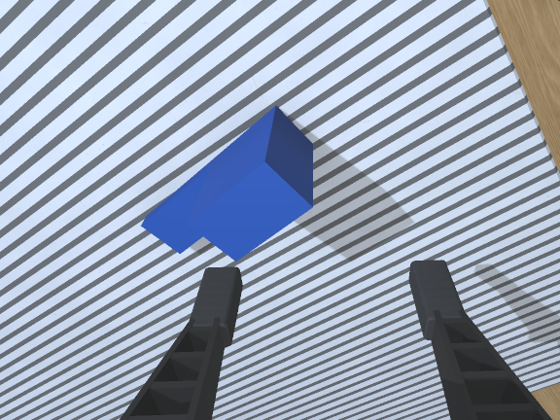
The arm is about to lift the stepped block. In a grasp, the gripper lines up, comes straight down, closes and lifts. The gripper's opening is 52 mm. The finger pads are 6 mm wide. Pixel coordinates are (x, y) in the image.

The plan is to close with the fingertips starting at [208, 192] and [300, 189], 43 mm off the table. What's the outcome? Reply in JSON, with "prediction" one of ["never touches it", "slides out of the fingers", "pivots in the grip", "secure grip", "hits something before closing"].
{"prediction": "hits something before closing"}
